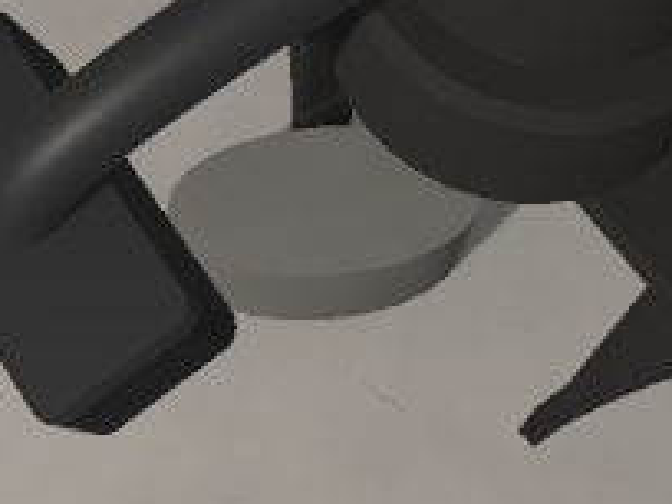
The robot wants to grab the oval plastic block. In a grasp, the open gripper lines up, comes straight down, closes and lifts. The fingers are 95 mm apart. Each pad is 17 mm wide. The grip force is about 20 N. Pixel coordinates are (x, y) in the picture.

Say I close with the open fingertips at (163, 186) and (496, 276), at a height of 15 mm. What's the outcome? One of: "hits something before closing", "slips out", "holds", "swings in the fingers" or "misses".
holds
